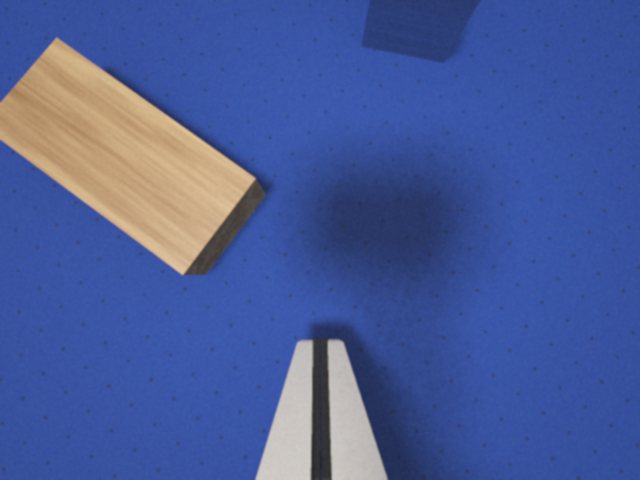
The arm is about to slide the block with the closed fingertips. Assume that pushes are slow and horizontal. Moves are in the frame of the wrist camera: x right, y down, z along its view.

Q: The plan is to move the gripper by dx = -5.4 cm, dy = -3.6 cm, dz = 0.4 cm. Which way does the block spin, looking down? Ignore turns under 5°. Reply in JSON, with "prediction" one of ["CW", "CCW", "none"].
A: {"prediction": "CW"}
